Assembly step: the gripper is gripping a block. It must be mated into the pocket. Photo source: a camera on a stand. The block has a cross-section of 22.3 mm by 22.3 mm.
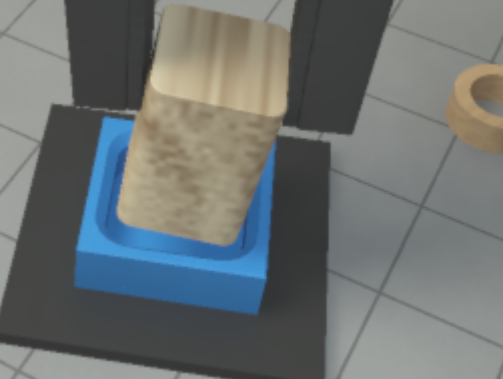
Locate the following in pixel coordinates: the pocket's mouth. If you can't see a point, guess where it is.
[180, 191]
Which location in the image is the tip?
[181, 190]
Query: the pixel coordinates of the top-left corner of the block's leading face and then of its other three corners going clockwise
[130, 135], [244, 159], [236, 249], [114, 223]
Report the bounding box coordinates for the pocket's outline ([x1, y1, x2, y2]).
[102, 133, 254, 256]
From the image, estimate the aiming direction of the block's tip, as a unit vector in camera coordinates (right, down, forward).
[-0.12, 0.65, 0.75]
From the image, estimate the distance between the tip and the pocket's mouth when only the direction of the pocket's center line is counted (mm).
5.6 mm
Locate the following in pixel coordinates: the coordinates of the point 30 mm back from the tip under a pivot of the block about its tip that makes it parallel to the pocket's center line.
[199, 73]
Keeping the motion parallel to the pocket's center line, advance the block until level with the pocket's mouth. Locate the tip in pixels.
[178, 209]
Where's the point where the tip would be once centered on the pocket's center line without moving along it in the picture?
[183, 172]
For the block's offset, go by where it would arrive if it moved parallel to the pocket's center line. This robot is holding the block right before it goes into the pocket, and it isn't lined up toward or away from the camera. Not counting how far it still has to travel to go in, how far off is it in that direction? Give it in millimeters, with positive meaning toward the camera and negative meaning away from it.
+4.5 mm
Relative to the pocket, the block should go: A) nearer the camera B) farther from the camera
B
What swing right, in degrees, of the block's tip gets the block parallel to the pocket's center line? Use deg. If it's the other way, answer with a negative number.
+6
